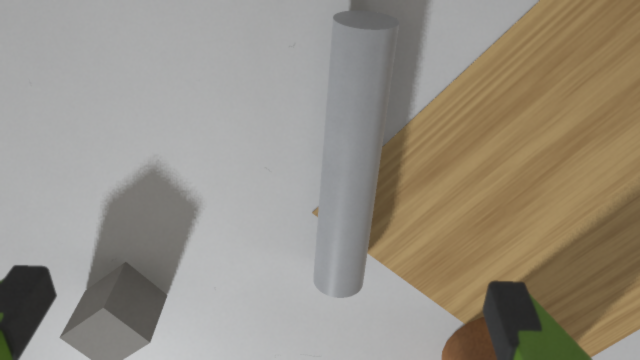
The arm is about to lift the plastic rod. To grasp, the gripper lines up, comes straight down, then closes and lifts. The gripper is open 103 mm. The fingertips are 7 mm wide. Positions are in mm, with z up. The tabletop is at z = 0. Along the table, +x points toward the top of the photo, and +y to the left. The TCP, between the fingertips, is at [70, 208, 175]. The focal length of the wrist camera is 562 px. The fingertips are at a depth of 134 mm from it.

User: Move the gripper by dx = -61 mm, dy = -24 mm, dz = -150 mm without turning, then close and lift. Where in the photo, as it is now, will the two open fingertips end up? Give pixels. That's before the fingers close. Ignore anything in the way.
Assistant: [251, 175] and [449, 181]

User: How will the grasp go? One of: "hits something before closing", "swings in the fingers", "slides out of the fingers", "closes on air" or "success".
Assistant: slides out of the fingers
